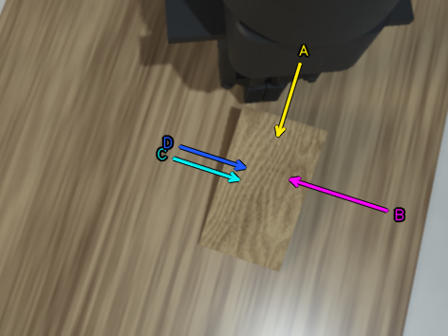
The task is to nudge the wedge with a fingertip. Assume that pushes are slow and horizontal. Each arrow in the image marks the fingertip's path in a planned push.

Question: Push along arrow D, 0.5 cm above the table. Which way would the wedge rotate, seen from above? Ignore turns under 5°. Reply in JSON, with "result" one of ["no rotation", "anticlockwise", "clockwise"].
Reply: {"result": "no rotation"}
